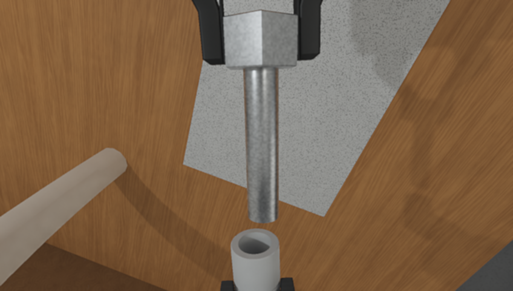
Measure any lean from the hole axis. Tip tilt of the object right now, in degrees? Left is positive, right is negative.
+2°
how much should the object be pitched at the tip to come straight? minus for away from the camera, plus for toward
-3°
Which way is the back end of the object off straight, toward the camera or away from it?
Away from the camera, by 3°.
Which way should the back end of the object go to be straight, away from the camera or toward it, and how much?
Toward the camera, 3 degrees.
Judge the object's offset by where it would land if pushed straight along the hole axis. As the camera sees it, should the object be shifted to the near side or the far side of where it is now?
the near side
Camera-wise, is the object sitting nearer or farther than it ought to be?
farther
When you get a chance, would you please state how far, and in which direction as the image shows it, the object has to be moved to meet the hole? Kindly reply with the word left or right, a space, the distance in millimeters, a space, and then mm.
left 4.5 mm
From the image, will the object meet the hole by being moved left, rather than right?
Yes
